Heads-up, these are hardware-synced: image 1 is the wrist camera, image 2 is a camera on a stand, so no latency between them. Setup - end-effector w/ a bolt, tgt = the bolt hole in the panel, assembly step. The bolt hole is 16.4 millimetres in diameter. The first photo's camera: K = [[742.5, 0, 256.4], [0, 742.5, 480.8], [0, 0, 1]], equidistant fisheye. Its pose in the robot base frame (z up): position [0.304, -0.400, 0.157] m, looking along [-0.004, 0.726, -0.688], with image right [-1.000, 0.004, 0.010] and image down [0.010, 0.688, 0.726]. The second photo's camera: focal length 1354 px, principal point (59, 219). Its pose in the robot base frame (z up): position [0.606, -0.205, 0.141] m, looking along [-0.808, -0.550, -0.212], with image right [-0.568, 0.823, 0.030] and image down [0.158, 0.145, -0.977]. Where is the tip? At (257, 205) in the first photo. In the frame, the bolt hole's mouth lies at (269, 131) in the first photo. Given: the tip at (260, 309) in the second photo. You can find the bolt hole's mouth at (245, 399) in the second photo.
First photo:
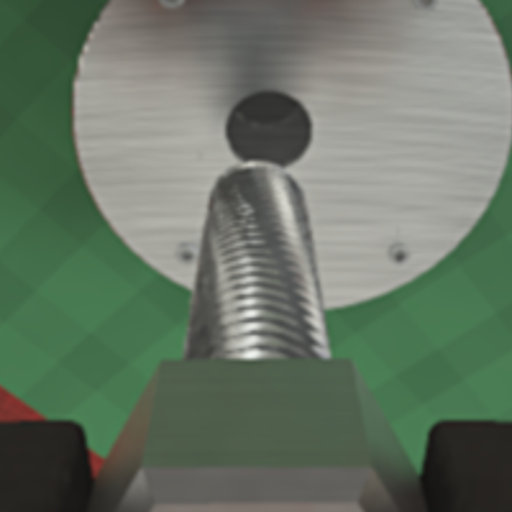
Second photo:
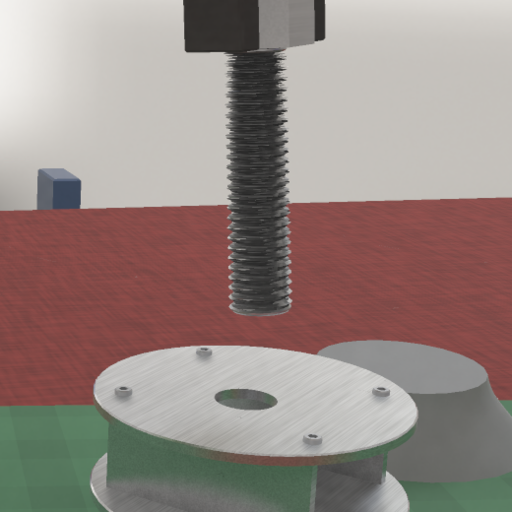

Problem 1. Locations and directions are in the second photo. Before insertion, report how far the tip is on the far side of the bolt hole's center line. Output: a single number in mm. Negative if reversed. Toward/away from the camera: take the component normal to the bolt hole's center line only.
-3.9
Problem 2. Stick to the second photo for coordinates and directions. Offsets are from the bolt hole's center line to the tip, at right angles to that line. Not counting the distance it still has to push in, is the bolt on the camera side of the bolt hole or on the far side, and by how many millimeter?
On the camera side, 3.9 mm.
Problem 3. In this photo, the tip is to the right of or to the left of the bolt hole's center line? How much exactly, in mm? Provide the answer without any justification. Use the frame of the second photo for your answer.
Right, 2.3 mm
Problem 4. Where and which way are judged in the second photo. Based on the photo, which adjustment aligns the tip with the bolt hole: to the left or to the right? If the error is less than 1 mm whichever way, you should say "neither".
Left
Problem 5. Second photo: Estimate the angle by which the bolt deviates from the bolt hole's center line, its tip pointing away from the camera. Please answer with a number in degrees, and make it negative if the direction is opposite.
-2
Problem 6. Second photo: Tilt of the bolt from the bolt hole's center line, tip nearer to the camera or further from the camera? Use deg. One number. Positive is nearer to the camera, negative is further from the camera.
2
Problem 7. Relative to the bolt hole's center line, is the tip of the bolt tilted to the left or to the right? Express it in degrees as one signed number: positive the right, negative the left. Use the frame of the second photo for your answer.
5
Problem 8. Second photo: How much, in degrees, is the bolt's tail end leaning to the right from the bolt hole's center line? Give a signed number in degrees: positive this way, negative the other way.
-5
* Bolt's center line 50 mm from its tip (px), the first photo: (257, 376)
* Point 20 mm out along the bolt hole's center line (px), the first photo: (272, 171)
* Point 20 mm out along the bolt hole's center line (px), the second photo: (250, 325)
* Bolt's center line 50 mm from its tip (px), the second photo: (256, 112)
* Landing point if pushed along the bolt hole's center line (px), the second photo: (254, 404)
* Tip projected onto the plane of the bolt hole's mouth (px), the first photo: (255, 149)
